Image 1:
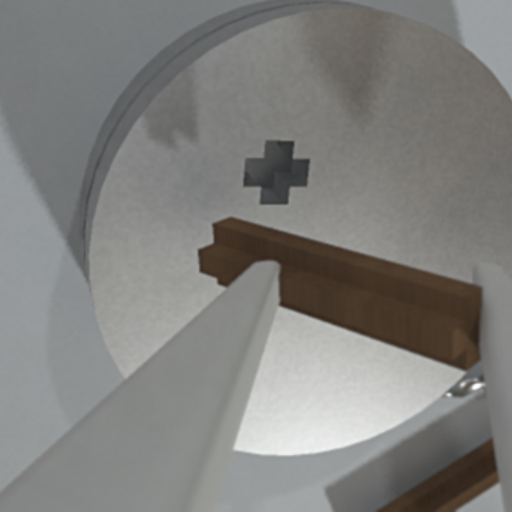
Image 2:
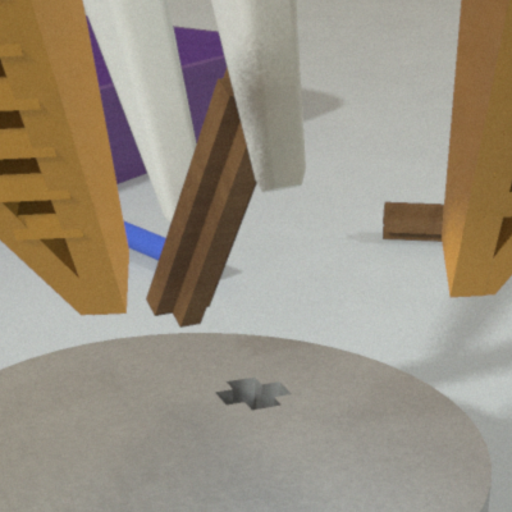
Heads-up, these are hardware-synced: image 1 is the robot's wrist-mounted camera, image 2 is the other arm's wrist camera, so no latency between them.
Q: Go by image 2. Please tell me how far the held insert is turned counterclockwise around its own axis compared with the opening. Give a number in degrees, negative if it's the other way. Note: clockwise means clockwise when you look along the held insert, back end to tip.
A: 8

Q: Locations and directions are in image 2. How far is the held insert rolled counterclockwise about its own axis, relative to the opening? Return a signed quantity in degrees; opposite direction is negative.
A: 8

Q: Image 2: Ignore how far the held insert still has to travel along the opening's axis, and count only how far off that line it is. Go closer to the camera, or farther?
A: Closer.

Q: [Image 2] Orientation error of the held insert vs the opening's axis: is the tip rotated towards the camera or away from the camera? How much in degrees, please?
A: Away, 25 degrees

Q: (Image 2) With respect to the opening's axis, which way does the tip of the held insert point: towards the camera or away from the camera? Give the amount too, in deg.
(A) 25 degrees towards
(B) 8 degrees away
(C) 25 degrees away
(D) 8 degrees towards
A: C

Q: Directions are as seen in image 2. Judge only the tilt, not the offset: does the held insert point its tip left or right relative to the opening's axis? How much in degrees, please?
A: Left, 15 degrees

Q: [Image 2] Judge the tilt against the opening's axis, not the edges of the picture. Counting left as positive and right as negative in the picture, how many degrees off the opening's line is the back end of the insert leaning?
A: -15°
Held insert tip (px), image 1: (224, 250)
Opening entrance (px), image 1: (276, 172)
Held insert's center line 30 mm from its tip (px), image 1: (437, 317)
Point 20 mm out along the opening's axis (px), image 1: (329, 224)
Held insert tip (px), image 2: (178, 303)
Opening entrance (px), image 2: (253, 393)
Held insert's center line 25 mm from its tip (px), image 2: (231, 151)
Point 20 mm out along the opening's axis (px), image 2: (256, 238)
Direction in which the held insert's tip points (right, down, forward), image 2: [-0.32, 0.67, 0.67]
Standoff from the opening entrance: 9.6 mm
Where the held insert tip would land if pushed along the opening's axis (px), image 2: (178, 374)
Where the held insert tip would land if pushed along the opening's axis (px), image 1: (206, 223)
